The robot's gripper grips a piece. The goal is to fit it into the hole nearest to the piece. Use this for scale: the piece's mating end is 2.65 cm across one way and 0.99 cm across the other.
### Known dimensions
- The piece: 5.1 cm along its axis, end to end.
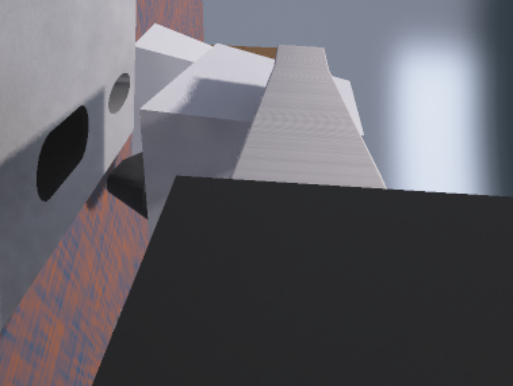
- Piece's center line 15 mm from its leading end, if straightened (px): [187, 176]
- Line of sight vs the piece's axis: 68°

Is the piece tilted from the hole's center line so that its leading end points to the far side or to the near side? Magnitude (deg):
10° to the far side

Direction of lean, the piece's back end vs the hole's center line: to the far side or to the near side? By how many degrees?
10° to the near side

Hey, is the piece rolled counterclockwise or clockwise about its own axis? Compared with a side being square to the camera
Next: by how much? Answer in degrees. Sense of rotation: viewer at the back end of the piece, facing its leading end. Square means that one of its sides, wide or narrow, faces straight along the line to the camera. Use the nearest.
25° counterclockwise
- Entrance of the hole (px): [66, 148]
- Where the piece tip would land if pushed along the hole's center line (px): [71, 174]
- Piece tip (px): [117, 175]

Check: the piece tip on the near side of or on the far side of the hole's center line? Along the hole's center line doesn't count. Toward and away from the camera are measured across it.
Far side

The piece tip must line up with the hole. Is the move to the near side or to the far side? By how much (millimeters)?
5.7 mm to the near side

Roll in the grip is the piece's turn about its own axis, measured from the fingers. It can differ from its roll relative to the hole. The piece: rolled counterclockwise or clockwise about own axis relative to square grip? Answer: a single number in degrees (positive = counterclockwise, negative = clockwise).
-10

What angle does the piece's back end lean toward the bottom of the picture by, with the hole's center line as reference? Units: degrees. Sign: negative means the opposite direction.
-2
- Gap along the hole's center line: 9.5 mm
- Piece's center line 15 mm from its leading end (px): [185, 174]
